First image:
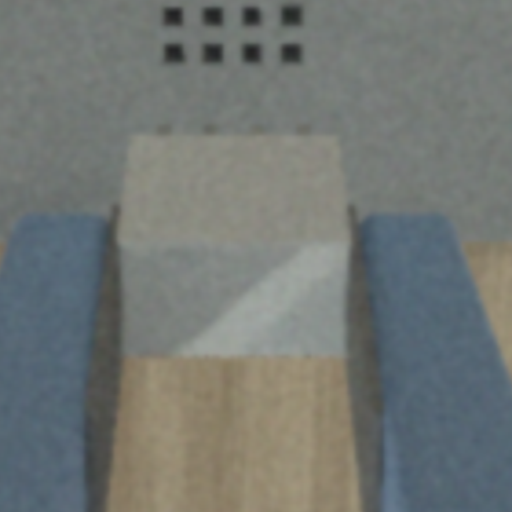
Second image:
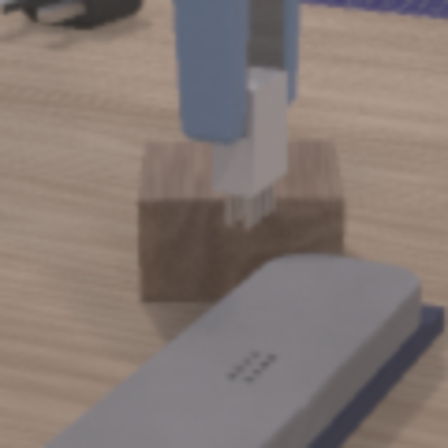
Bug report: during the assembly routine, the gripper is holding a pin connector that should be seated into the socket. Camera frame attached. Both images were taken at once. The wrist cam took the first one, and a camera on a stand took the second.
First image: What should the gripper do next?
It's lined up and straight, so guide it straight in.
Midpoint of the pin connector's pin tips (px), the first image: (234, 153)
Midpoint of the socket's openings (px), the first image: (232, 35)
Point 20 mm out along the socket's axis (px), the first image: (233, 111)
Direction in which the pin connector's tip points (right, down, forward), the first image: [0.00, -0.28, 0.96]
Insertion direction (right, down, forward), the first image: [0.00, -0.29, 0.96]
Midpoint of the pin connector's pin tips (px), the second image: (251, 217)
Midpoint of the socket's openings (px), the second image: (251, 366)
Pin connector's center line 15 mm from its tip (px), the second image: (250, 141)
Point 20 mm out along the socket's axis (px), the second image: (250, 268)
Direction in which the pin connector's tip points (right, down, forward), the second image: [-0.01, 0.96, 0.27]
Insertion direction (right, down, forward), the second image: [0.00, 0.96, 0.27]
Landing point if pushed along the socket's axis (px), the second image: (252, 366)
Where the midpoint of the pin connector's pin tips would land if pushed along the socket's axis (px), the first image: (232, 32)
